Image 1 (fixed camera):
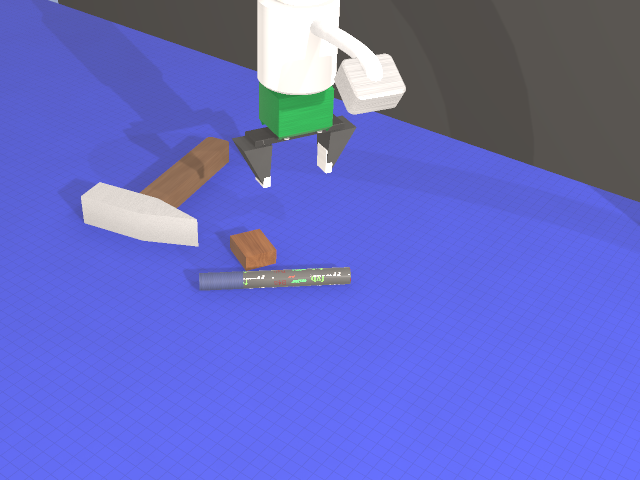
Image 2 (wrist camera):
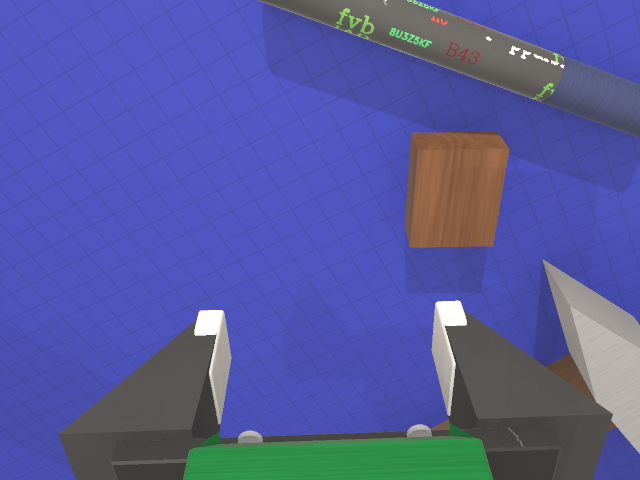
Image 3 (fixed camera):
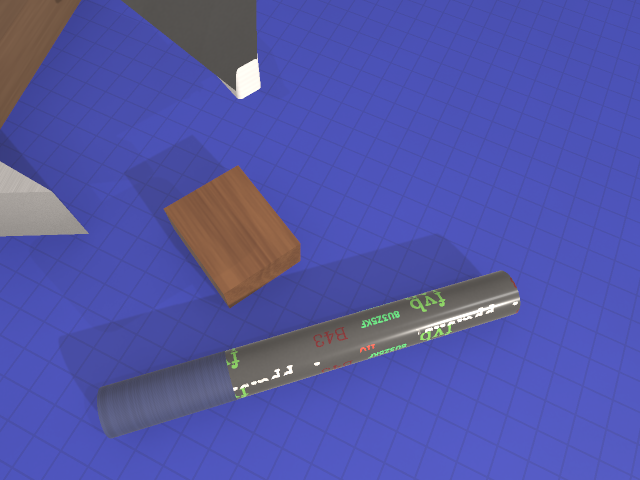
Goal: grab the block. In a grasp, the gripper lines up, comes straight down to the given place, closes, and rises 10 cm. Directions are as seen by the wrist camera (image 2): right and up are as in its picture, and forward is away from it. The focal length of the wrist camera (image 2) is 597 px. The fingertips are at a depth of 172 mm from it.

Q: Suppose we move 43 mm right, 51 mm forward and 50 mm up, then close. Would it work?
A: Yes.

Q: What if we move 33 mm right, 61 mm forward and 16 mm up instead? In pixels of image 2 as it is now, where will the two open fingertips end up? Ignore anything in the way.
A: [335, 268] and [486, 262]

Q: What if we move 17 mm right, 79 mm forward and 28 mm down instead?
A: [296, 370] and [437, 365]

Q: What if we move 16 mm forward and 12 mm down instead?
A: [235, 365] and [423, 358]

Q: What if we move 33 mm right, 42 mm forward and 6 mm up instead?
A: [338, 299] and [503, 292]
